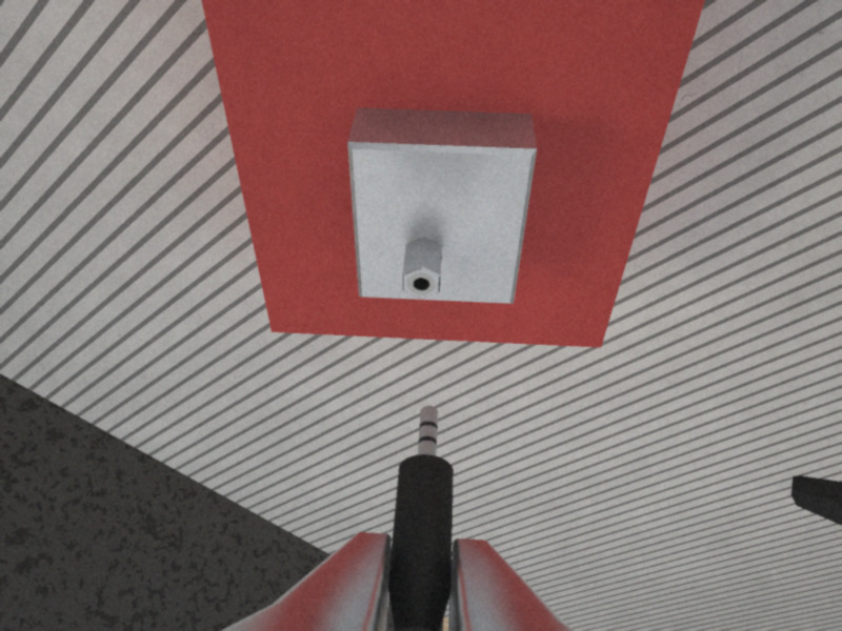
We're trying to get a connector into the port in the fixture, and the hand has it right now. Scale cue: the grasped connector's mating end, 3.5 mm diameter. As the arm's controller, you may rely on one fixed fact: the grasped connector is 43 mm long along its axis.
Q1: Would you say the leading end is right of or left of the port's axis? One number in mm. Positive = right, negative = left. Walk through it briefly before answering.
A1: Leading end at [429, 409], port at [421, 284]
Gap along the axis ≈ 28.8 mm
Pushed straight in, it lands at [435, 310]
Its miss has a component of 15.4 px right
Scale that way ≈ 4.41 px/mm
Offset = 15.4 / 4.41 = 3.5 mm
=> 3.5
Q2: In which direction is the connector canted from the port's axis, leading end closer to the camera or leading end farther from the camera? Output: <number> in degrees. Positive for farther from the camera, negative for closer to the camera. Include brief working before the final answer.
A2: Leading end at [429, 409]
30 mm back along its center line: [421, 554]
If it were straight, that would be at [421, 554]
The difference has a component of 0.0 px farther from the camera
At about 2.84 px/mm, that's 0.0 / 2.84 = 0.0 mm
Its tail end leans asin(0.0 / 30) = 0° that way
=> 0
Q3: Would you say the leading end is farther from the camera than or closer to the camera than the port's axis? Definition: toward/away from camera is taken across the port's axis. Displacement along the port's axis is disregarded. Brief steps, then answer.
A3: Leading end at [429, 409], port at [421, 284]
Gap along the axis ≈ 28.8 mm
Pushed straight in, it lands at [435, 310]
Its miss has a component of 25.4 px farther from the camera
Scale that way ≈ 3.28 px/mm
Offset = 25.4 / 3.28 = 7.7 mm
=> Farther
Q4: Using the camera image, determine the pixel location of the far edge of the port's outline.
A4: [421, 290]
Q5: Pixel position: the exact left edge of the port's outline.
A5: [412, 283]
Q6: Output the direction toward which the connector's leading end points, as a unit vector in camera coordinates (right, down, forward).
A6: [0.05, -0.69, 0.72]
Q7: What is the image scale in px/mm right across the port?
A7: 4.5
